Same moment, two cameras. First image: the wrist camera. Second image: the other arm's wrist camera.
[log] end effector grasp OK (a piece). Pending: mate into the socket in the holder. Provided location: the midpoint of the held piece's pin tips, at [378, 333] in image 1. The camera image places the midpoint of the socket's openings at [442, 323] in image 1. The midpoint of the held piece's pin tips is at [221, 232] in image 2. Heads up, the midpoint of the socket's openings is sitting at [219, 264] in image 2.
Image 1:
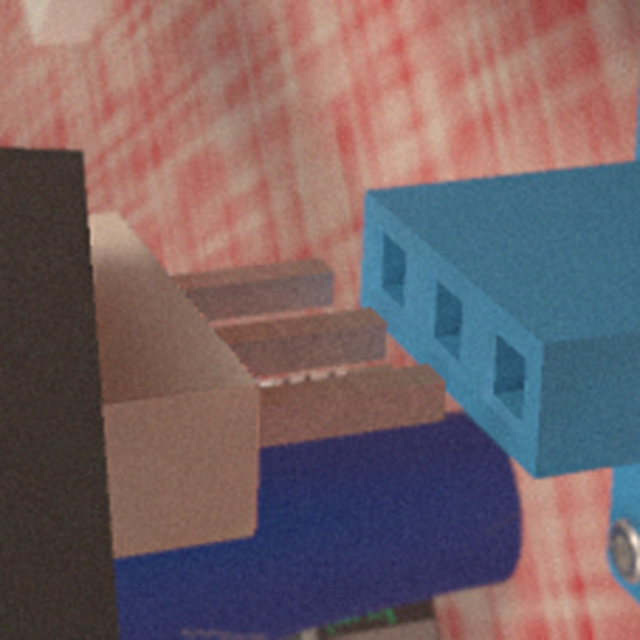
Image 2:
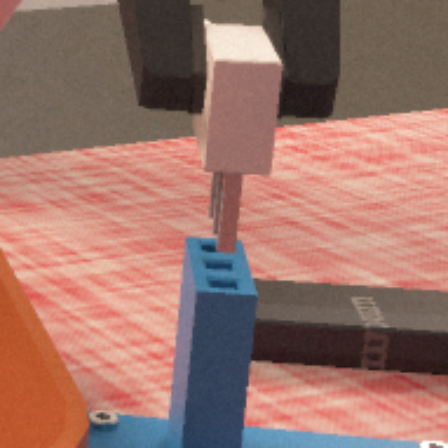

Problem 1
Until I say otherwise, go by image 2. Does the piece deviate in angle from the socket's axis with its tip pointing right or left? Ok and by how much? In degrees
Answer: 0.0 degrees
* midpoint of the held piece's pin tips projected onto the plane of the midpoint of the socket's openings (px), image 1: [447, 324]
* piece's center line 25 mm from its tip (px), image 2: [237, 69]

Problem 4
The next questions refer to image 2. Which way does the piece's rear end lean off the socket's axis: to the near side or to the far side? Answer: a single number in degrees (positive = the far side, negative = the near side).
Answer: -0.1
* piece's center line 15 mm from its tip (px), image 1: [150, 363]

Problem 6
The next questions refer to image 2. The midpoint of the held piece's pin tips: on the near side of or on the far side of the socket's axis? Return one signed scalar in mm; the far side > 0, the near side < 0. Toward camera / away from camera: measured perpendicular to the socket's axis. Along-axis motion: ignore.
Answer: 1

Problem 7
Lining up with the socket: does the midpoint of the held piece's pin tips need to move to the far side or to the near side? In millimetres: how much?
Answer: near side, 1 mm
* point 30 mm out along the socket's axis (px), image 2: [239, 69]
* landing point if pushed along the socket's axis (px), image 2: [218, 263]

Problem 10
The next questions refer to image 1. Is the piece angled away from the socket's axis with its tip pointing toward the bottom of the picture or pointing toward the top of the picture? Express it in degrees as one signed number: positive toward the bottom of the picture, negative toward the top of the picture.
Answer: 0.1
